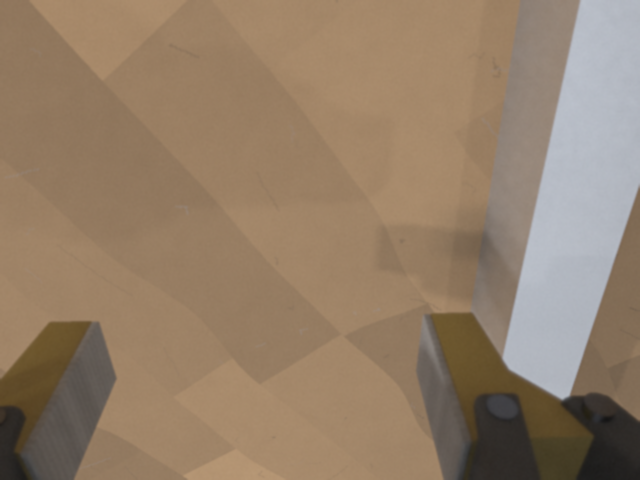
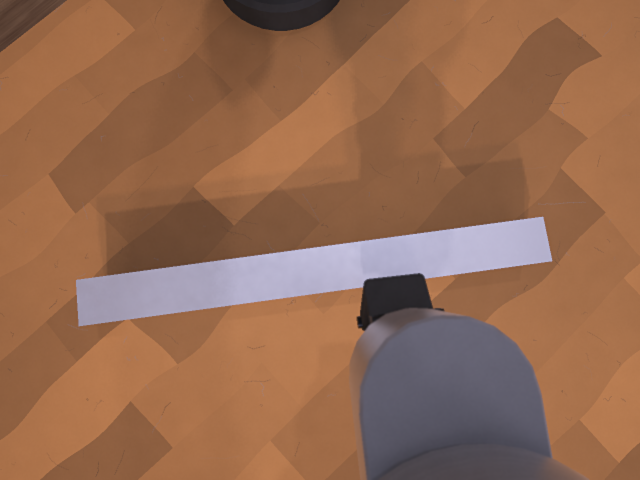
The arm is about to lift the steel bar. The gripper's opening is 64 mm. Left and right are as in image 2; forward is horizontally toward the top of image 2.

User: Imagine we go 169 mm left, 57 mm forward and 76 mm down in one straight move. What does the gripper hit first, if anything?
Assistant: The steel bar
